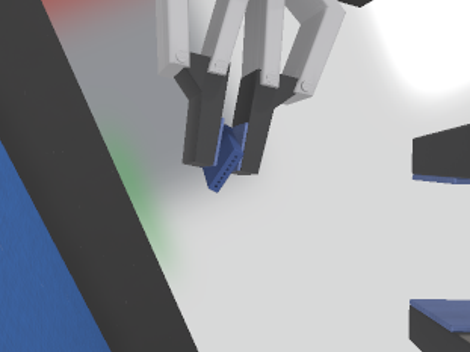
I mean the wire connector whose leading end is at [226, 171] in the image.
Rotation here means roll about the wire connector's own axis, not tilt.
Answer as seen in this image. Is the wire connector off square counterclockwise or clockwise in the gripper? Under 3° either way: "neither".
clockwise
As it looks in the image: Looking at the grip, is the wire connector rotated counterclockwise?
no
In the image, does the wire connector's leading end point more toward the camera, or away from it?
toward
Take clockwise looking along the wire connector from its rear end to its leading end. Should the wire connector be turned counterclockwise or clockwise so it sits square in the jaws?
clockwise
